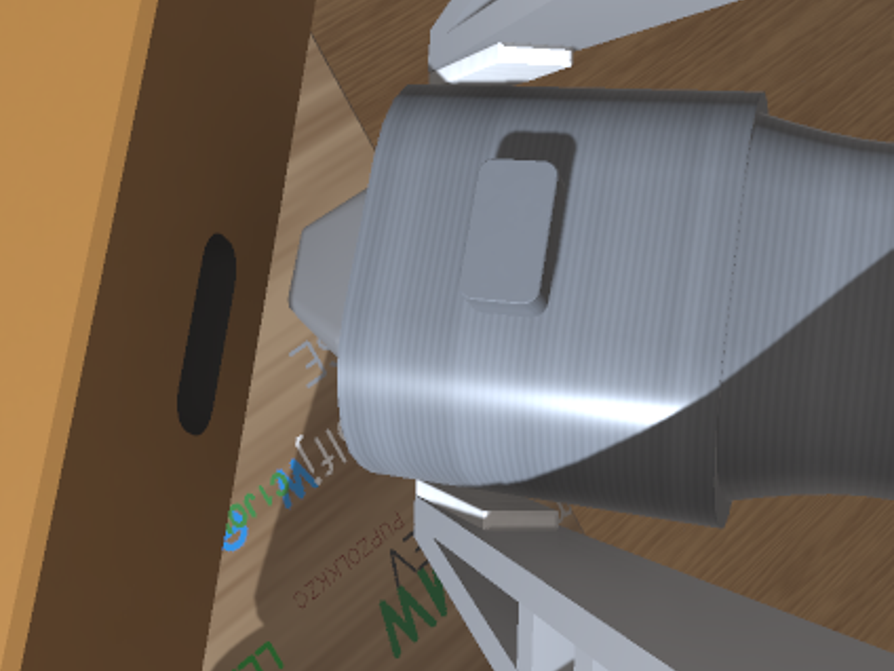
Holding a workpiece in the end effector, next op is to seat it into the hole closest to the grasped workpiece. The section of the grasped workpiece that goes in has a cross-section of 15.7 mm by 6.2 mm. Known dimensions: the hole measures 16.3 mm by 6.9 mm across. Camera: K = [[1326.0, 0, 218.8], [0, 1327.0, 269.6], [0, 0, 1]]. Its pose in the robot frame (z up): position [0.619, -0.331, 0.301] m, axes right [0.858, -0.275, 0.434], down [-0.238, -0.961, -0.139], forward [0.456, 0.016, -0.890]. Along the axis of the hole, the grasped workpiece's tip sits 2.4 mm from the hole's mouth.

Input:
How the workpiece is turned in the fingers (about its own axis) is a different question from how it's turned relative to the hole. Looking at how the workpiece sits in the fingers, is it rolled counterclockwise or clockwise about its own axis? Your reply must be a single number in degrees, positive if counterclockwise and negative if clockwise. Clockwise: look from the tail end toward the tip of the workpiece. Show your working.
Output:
Across its tip, its midline runs from (292, 311) to (309, 228)
Square in the fingers, that would run from (297, 312) to (304, 226)
So it's rolled about 17° clockwise
Final answer: -17
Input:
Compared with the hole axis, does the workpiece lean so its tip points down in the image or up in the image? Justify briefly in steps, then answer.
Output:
Tip at (300, 269)
30 mm back along its center line: (652, 301)
If it were straight, that would be at (655, 286)
The difference has a component of 15.7 px down in the image
At about 12.72 px/mm, that's 15.7 / 12.72 = 1.2 mm
Its tail end leans asin(1.2 / 30) = 2° that way, so its tip points up in the image
Final answer: Up
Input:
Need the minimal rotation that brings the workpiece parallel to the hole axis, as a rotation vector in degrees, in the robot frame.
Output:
[-1, 2, 2]
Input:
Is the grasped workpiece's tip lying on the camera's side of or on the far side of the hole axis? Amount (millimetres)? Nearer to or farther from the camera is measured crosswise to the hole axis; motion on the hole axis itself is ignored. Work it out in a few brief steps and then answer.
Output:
Tip at (300, 269), hole at (208, 333)
Gap along the axis ≈ 2.4 mm
Pushed straight in, it lands at (275, 268)
Its miss has a component of 63.2 px away from the camera
Scale that way ≈ 4.75 px/mm
Offset = 63.2 / 4.75 = 13.3 mm
Final answer: 13.3 mm to the far side
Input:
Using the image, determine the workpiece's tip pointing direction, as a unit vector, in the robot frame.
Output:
[-0.54, 0.33, -0.77]
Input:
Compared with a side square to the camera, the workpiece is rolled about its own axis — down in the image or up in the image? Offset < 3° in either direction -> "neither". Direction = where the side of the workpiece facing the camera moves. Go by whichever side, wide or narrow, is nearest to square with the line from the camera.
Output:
Up
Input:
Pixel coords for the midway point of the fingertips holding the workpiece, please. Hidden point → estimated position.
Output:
(454, 284)
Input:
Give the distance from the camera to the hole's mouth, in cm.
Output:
10.6 cm
